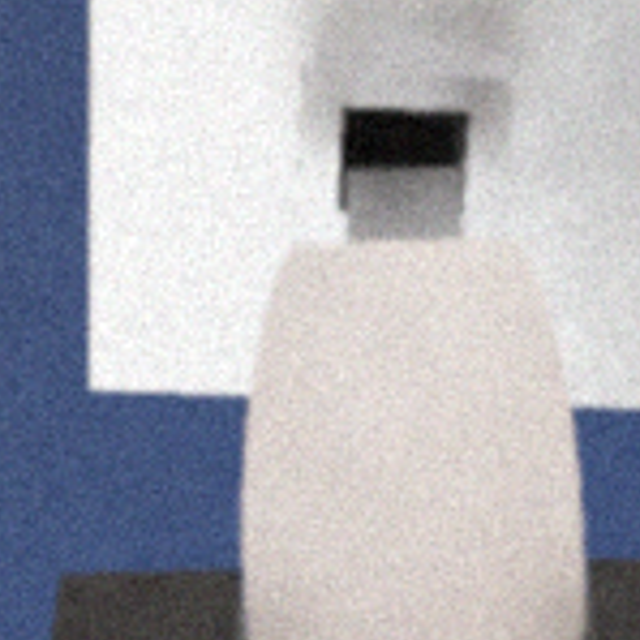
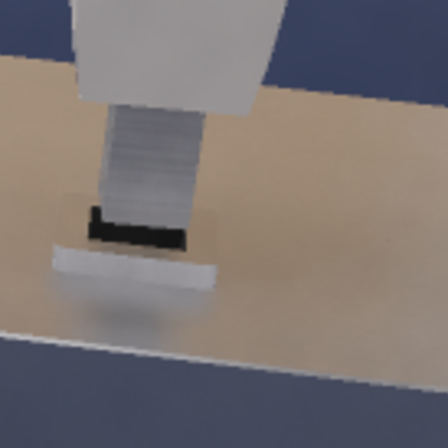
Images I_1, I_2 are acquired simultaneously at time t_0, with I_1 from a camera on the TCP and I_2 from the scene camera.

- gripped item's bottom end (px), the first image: (403, 213)
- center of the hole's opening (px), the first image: (402, 162)
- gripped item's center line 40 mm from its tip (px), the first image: (415, 633)
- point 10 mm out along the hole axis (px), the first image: (405, 248)
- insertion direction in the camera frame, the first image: [-0.01, -0.46, 0.89]
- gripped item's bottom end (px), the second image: (142, 211)
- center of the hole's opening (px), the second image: (138, 227)
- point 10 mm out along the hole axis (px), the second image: (152, 121)
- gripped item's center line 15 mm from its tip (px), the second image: (164, 48)
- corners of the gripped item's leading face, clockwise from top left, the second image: (97, 192), (182, 200), (188, 230), (101, 222)
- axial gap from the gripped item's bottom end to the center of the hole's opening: 3 mm
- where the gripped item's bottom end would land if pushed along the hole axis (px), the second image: (138, 237)
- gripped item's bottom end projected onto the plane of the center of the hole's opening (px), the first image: (402, 192)
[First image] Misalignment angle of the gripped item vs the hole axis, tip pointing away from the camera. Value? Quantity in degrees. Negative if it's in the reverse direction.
0
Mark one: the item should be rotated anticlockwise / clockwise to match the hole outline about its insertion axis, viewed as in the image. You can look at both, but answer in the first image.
clockwise
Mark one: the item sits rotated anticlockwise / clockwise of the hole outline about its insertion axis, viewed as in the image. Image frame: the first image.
anticlockwise
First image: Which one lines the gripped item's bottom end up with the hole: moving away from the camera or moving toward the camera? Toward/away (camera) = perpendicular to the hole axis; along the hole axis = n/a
toward
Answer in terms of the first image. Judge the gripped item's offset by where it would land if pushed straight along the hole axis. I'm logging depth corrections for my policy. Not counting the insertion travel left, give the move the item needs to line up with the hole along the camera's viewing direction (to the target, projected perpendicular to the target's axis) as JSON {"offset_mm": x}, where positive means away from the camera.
{"offset_mm": -2}
